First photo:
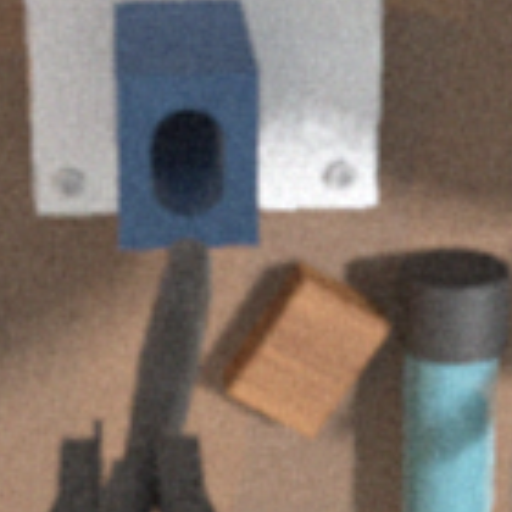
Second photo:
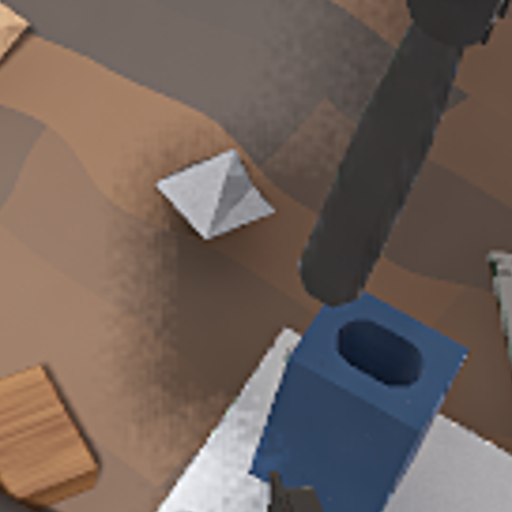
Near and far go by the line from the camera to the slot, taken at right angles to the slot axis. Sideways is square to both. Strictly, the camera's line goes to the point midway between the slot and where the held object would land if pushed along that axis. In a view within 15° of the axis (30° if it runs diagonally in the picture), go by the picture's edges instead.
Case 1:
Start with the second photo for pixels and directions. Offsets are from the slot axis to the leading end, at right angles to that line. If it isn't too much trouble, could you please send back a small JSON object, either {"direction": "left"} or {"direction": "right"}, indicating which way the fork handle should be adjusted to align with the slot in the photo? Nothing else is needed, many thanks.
{"direction": "right"}

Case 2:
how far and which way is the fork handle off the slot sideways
12.3 mm left

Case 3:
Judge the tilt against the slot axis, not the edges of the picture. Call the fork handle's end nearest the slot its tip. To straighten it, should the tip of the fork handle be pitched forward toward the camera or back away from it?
The tip should be pitched back away from the camera.

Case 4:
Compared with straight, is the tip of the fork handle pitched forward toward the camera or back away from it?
The tip is pitched forward toward the camera.

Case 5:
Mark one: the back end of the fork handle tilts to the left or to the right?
right

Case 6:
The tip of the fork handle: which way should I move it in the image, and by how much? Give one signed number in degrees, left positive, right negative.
-4°

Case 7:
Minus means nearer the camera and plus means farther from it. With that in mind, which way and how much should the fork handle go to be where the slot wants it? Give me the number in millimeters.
-2.1 mm

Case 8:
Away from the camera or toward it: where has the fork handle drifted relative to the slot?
Away from it
